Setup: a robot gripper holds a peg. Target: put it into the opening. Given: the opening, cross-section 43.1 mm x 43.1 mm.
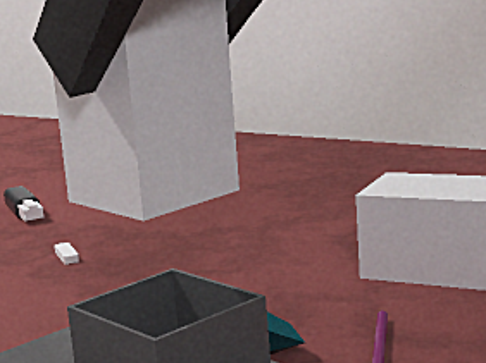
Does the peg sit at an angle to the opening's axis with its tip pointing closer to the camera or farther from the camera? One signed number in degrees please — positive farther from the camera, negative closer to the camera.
0.2
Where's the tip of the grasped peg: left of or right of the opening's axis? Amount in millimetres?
left, 0.2 mm
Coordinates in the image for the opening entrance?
(164, 301)
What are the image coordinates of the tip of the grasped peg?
(152, 195)
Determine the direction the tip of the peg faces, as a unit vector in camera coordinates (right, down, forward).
[0.12, 0.95, 0.29]
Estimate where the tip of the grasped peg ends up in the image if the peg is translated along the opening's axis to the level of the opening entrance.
(163, 299)
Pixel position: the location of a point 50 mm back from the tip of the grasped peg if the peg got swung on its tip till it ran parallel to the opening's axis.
(136, 37)
